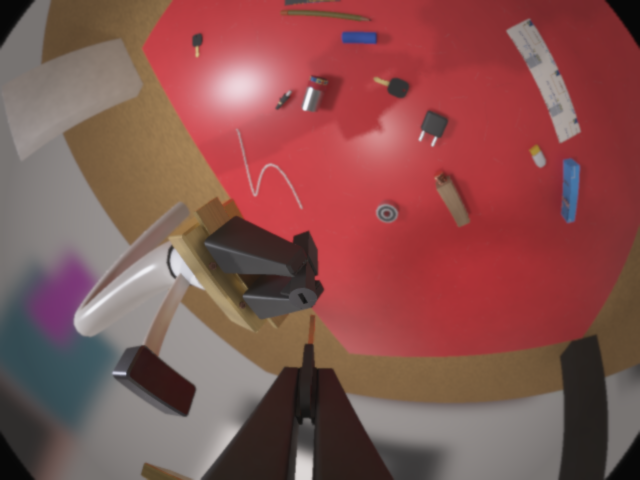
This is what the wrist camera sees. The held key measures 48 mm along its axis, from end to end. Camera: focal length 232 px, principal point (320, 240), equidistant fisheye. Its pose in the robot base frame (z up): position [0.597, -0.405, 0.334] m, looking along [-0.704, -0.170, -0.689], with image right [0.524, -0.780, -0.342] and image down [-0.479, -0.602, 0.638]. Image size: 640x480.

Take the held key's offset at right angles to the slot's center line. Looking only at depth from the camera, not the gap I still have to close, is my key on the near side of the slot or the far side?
It's on the far side.

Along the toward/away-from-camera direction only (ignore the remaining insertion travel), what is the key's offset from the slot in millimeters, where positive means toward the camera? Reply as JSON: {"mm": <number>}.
{"mm": -11}

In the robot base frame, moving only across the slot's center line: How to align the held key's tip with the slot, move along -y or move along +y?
+y

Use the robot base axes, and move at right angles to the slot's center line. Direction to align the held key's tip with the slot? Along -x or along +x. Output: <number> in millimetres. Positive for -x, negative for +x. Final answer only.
-7

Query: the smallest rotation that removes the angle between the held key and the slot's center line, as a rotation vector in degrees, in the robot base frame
[2, 3, 0]

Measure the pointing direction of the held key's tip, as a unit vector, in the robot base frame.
[-0.35, 0.14, -0.93]

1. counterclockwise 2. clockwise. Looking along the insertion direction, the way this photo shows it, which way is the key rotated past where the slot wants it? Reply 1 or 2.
2

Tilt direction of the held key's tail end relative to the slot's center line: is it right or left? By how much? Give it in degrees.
3° left

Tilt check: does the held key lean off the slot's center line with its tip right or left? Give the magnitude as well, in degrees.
3° right

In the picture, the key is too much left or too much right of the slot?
Too much right

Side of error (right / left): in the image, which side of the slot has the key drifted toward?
Right

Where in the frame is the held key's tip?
(313, 316)

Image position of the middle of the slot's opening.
(302, 298)

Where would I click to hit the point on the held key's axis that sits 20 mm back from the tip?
(310, 351)

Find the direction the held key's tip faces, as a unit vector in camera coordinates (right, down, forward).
[0.03, -0.51, 0.86]

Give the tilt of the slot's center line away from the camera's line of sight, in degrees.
44

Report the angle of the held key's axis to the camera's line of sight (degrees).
49

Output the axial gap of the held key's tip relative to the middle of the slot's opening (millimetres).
0

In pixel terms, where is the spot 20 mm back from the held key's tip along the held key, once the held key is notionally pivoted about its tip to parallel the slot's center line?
(313, 351)

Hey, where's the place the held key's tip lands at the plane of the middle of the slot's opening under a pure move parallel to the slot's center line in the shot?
(313, 315)
